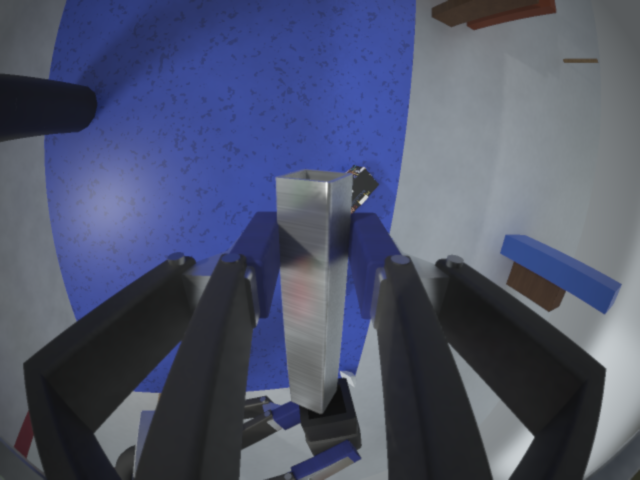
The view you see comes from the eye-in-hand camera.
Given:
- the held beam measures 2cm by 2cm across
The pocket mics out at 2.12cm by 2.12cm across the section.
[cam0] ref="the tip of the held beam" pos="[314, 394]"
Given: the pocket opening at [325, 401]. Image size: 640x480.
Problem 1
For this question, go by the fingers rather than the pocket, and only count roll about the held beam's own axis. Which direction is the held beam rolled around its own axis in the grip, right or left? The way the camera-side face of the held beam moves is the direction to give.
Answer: left
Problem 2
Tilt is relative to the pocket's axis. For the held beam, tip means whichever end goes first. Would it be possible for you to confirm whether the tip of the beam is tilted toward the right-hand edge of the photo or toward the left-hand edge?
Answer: It is tilted toward the left-hand edge.
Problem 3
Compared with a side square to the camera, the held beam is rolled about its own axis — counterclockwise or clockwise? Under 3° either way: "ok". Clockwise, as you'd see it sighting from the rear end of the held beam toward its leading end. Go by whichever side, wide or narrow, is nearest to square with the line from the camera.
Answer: clockwise
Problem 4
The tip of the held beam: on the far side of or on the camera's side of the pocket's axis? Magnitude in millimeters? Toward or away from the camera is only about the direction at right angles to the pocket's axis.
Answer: 3.4 mm to the far side
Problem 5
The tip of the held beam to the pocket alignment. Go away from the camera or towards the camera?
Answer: towards
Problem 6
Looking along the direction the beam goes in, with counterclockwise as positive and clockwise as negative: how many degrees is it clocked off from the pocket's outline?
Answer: -34°
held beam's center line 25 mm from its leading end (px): [314, 368]
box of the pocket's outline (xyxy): [305, 384, 346, 419]
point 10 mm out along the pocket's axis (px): [322, 392]
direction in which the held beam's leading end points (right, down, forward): [-0.01, 0.92, 0.40]
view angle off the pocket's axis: 33°
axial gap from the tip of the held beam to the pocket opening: 4.8 mm
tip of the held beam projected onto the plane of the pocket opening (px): [315, 399]
